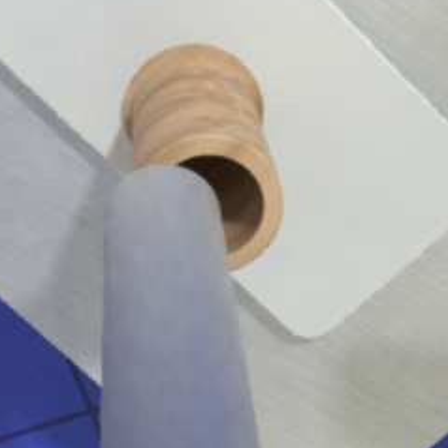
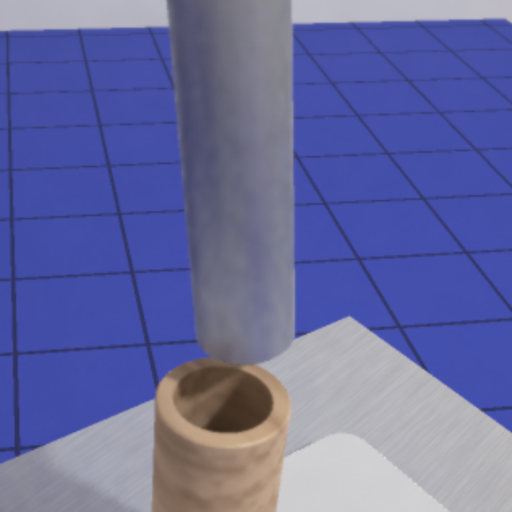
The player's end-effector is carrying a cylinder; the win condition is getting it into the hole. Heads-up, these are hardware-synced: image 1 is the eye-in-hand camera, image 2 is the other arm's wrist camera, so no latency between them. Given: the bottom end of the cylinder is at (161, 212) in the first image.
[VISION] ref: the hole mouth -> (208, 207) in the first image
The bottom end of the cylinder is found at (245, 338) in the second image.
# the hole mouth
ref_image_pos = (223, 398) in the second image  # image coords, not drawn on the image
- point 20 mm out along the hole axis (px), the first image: (216, 258)
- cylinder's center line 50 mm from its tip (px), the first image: (177, 420)
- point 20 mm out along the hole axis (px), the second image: (230, 309)
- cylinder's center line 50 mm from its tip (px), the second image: (232, 77)
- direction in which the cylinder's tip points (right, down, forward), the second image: [0.10, 0.82, 0.57]
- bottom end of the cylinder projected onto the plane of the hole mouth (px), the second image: (241, 373)
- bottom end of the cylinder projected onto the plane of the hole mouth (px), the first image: (160, 192)
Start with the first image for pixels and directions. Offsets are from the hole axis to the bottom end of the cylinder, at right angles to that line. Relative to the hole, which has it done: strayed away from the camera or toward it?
toward
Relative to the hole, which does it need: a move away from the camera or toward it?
away
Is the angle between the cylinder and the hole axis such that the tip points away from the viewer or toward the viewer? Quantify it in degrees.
toward, 7 degrees
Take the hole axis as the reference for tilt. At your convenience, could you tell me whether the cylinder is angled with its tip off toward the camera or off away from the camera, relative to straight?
Toward
